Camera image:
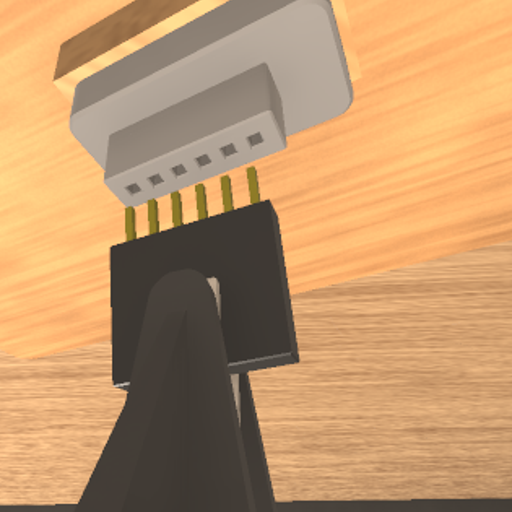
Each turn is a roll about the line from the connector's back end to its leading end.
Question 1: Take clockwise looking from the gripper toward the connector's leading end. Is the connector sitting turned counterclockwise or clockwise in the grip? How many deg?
Counterclockwise, 4°
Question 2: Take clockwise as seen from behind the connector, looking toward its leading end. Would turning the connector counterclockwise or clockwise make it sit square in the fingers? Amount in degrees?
Clockwise, 4°
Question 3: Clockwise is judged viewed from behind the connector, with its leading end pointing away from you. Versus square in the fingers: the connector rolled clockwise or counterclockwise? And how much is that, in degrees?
Counterclockwise, 4°
